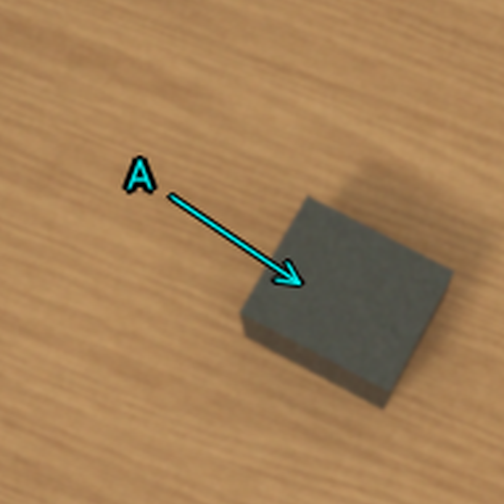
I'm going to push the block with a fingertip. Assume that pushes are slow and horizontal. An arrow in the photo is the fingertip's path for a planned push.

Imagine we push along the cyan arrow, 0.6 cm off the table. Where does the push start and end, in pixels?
From [171, 196] to [299, 283]

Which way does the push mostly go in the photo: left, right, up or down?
right

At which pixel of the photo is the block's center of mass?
[346, 305]

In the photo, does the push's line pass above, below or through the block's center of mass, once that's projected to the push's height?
Through it

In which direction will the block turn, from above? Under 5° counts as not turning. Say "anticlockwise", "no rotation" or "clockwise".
no rotation
